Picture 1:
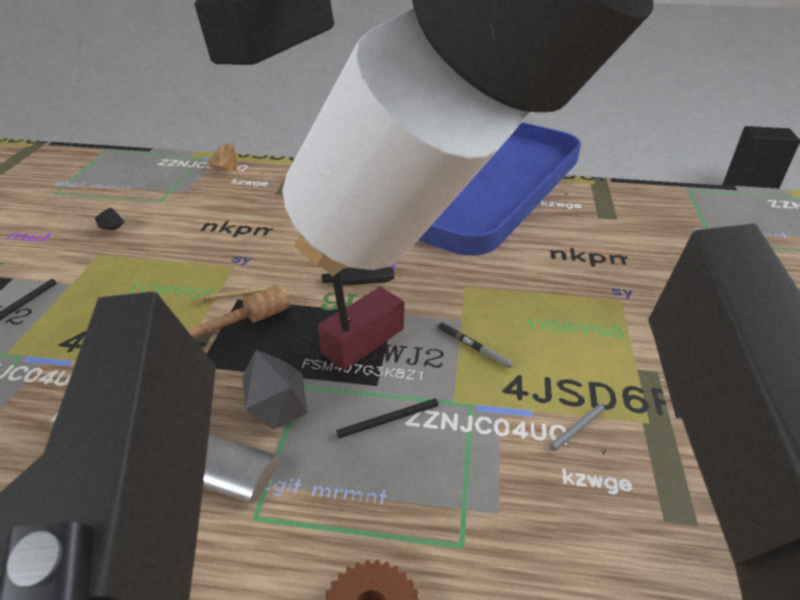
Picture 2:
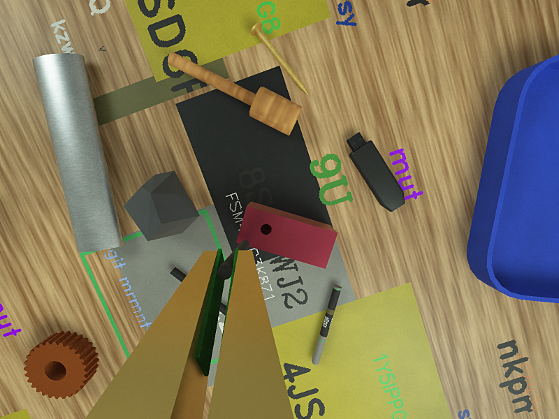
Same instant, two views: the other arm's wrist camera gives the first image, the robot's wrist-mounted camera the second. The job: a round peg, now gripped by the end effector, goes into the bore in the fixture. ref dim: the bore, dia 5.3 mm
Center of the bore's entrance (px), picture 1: (345, 321)
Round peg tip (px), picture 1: (345, 329)
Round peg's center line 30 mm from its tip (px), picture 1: (336, 281)
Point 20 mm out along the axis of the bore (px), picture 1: (343, 291)
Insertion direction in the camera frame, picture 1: [0.00, 0.78, 0.63]
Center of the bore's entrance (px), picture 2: (265, 229)
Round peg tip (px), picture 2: (245, 244)
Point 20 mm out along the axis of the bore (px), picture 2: (263, 239)
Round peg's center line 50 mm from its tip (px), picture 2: (225, 270)
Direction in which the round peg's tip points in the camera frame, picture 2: [-0.01, -0.03, 1.00]
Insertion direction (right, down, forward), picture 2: [0.00, -0.13, 0.99]
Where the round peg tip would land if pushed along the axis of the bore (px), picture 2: (246, 242)
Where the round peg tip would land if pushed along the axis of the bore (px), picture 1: (346, 335)
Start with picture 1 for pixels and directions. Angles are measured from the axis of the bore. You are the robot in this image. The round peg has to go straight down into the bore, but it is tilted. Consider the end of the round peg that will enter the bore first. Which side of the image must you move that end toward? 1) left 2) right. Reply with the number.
1
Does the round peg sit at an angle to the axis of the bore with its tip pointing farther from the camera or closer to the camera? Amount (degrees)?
Closer, 4°
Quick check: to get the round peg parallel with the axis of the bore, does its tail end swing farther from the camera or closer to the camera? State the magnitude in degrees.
Closer, 4°
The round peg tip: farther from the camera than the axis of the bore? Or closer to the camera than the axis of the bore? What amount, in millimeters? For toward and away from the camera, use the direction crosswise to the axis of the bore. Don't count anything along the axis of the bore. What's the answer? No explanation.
Closer, 11.6 mm
